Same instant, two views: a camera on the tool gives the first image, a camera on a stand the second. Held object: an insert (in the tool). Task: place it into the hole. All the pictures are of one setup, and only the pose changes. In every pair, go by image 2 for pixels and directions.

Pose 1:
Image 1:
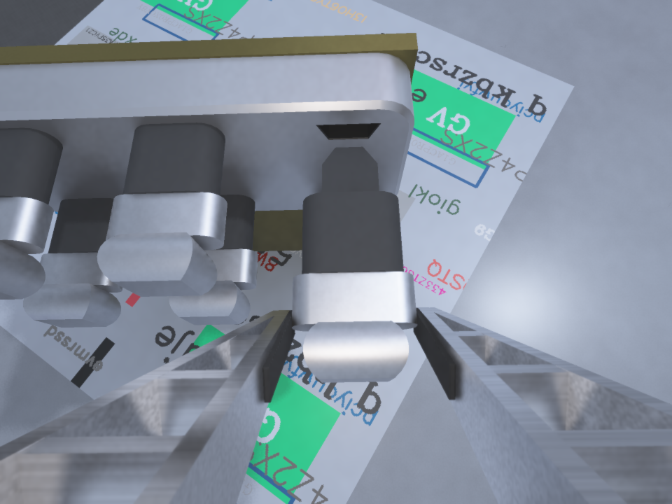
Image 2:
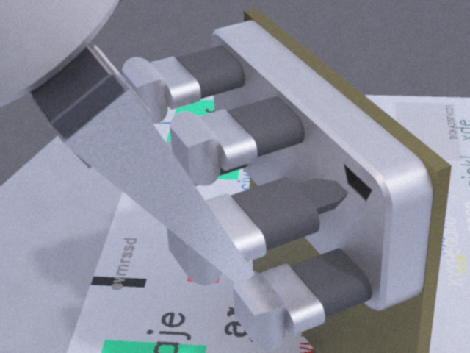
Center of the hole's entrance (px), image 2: (357, 184)

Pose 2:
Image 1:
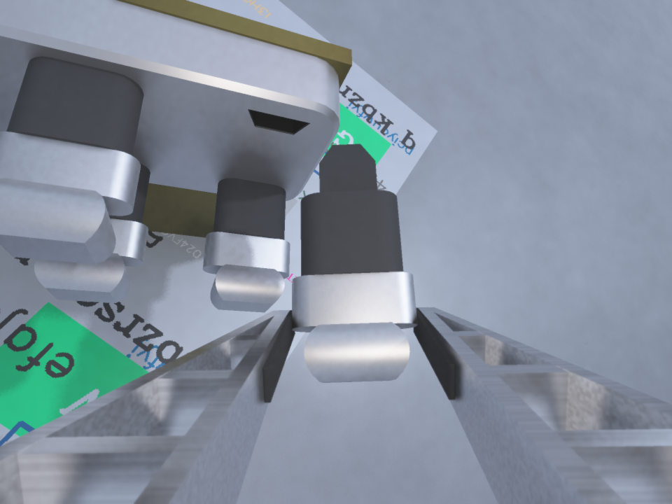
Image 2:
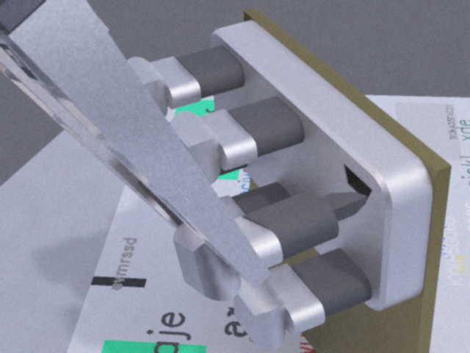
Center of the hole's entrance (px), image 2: (357, 184)
